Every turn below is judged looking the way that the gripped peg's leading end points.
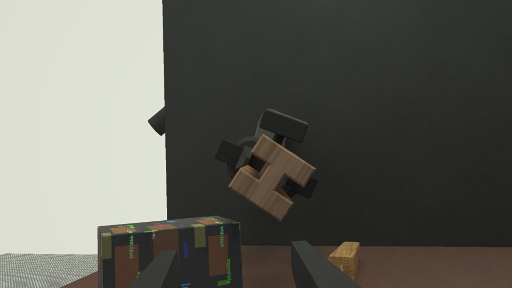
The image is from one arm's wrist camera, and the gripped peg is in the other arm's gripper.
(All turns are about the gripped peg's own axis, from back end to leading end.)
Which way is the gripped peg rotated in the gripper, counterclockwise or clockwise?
Counterclockwise
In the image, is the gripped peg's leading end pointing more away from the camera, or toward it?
Toward
